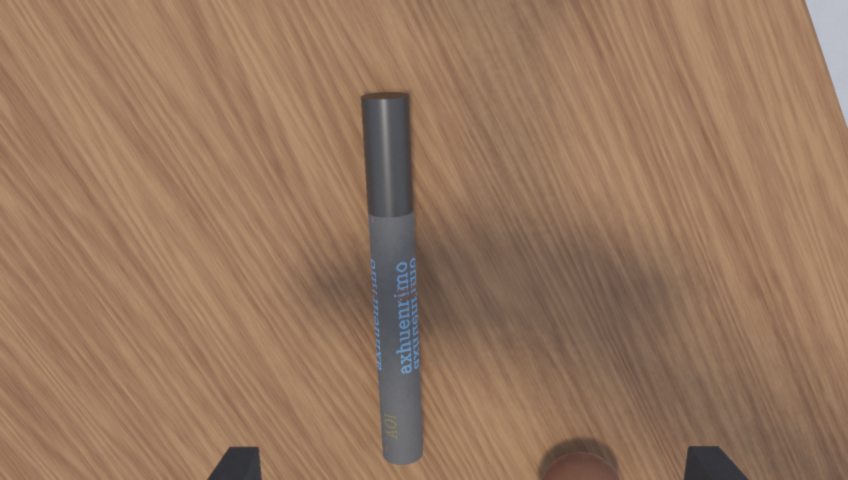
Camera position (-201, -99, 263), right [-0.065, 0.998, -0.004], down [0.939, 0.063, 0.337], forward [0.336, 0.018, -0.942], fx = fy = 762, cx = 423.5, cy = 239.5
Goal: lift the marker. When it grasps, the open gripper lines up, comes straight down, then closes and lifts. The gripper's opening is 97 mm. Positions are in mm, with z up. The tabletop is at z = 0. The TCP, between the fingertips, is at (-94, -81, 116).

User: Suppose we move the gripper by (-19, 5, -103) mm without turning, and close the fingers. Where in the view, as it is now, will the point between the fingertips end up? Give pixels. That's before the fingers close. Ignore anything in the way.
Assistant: (476, 238)

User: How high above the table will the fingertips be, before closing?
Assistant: 13 mm

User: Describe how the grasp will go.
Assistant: A finger catches its edge, and pushes it aside.
